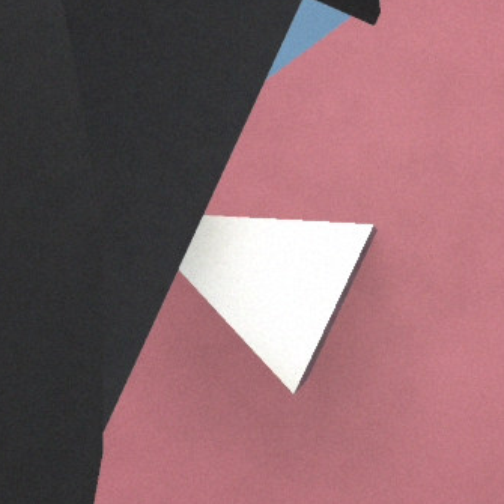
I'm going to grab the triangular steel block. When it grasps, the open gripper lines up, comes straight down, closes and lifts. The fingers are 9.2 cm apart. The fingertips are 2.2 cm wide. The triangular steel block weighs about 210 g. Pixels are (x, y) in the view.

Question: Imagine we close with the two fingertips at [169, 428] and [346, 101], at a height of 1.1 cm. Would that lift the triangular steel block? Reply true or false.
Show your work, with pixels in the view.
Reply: Way in: clear.
The fingers overlap it by 1.2 cm from their tips.
Width at the pads: 3.3 cm
Once gripped, the pads press on it about 20° from head-on.
Weight: about 210 g
Center of mass: [272, 275], 0.4 cm horizontally from the middle of where it's gripped
The pads can hold that.
Answer: true
